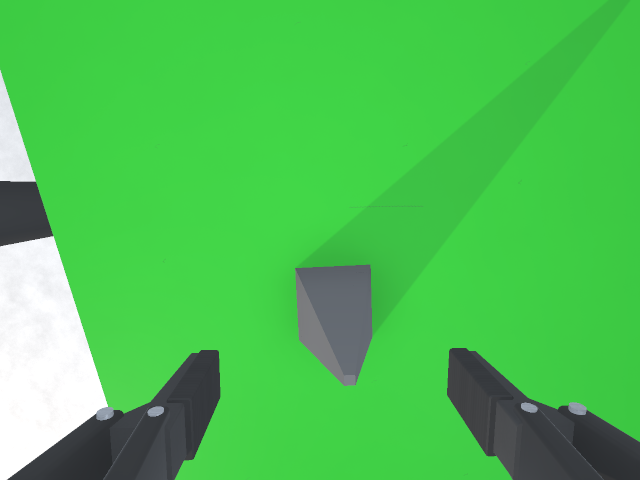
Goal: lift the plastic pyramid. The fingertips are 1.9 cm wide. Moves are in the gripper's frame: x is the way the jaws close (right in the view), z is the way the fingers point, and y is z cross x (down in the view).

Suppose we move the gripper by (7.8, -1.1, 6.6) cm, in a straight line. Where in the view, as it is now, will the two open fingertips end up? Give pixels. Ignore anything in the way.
(376, 302) and (538, 301)

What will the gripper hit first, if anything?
The plastic pyramid

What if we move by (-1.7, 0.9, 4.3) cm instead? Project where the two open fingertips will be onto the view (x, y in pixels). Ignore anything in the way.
(206, 352) and (387, 350)

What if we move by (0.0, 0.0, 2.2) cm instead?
(230, 352) and (431, 350)
